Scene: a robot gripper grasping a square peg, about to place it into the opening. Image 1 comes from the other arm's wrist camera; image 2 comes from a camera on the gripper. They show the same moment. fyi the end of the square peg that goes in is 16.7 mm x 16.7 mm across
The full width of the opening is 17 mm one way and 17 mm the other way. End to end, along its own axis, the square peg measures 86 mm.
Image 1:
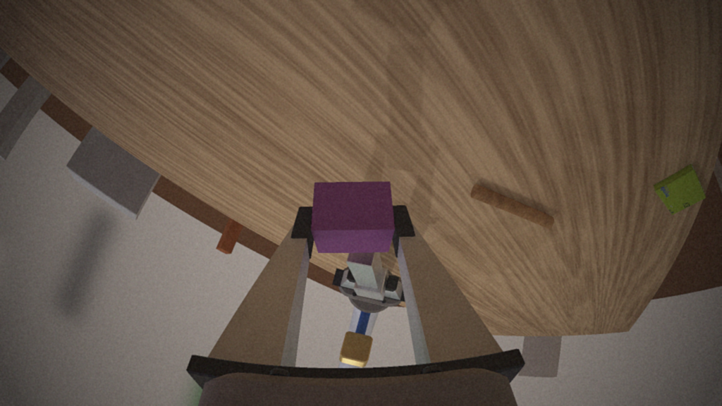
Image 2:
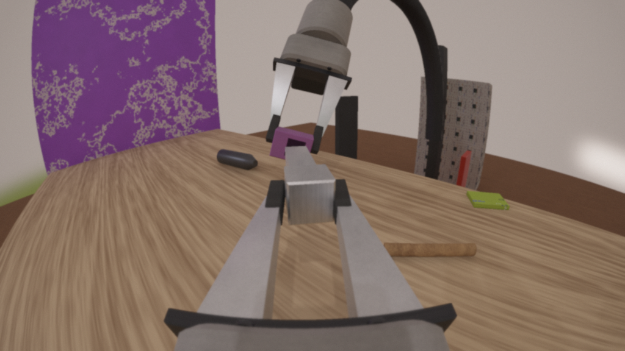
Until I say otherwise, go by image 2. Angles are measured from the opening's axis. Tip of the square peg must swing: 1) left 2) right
2
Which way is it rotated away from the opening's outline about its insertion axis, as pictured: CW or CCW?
CCW
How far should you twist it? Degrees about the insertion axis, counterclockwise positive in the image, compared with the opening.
-16
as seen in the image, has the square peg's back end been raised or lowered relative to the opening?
it's been lowered.
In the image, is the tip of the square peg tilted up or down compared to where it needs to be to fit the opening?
up
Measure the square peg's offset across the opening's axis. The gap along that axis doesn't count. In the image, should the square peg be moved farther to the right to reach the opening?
No
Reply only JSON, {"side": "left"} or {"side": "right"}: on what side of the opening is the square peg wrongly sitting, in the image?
{"side": "right"}
